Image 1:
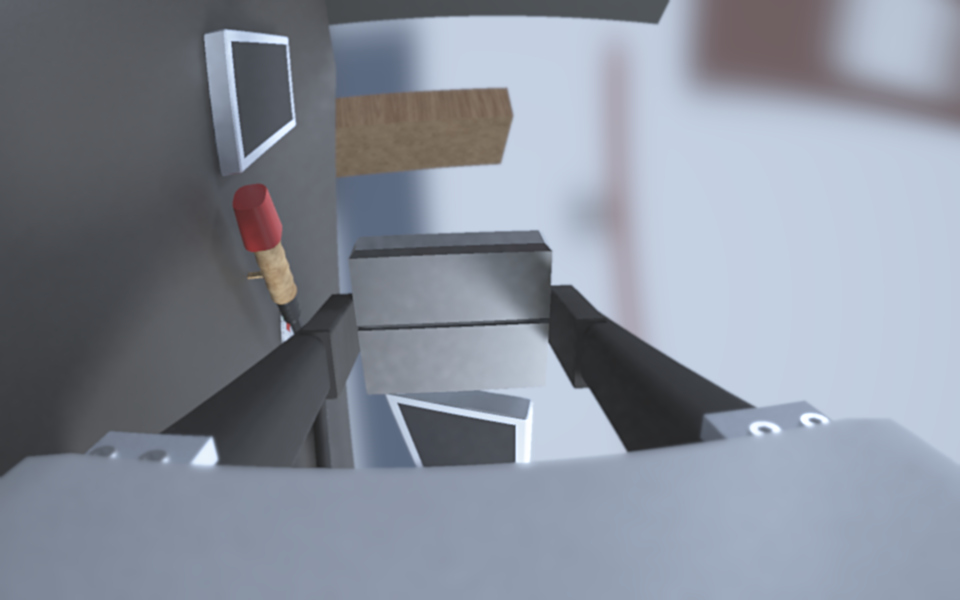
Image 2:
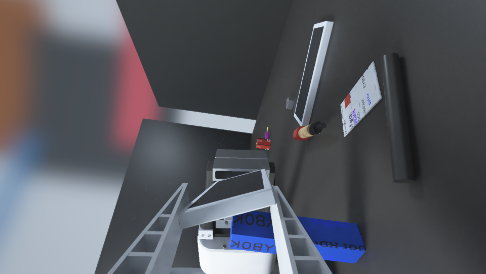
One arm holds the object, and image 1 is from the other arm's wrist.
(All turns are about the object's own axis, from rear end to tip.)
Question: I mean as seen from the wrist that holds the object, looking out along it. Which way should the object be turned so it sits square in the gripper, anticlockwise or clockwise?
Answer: clockwise

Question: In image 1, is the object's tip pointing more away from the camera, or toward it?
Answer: toward
